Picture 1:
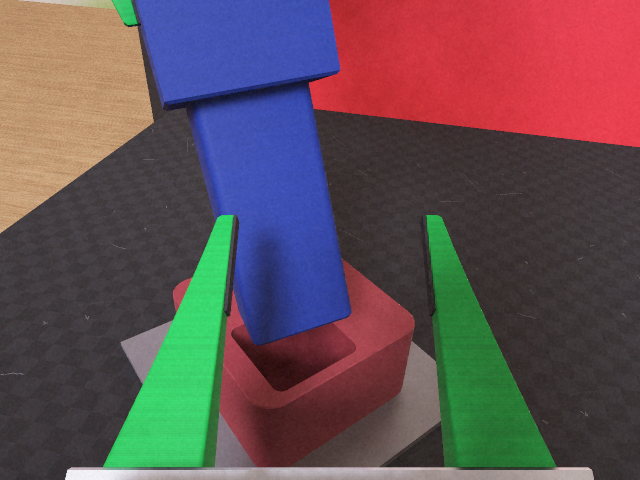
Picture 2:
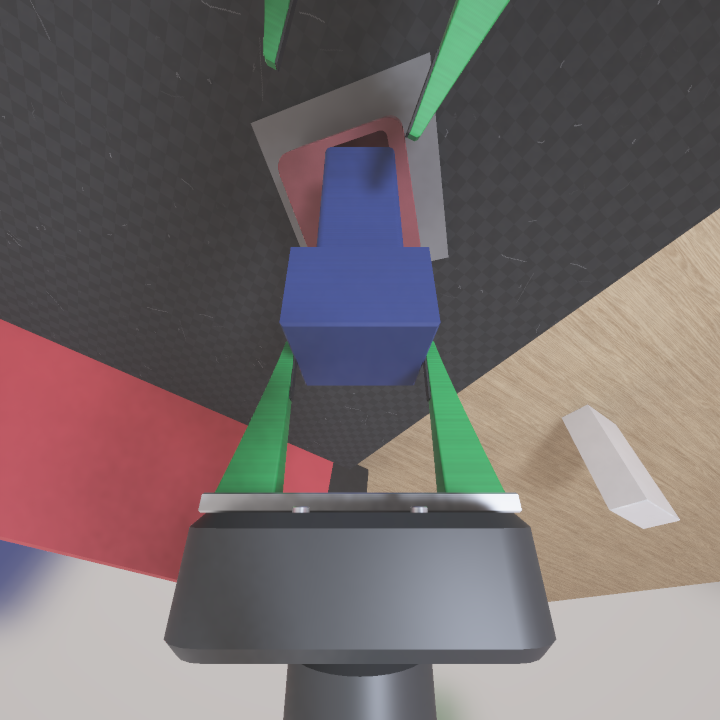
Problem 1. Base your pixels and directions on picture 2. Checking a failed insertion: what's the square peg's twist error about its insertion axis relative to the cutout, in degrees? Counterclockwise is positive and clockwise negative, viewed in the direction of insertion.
-16.8°

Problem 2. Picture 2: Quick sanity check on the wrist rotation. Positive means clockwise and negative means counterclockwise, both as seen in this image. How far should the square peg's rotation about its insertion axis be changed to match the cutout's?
-16.8°

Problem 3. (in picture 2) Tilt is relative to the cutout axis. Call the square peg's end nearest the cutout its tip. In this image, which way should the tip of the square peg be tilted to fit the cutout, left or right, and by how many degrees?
Right, 5.4 degrees

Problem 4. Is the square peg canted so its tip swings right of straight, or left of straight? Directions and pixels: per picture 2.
Left

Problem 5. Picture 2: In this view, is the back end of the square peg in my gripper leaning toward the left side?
No

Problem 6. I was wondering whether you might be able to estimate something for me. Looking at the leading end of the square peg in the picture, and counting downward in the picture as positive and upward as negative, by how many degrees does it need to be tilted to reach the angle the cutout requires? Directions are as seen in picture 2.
+21.8°

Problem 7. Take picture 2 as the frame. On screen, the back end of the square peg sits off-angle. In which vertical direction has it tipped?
Down

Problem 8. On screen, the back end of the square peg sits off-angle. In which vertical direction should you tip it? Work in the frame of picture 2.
Up
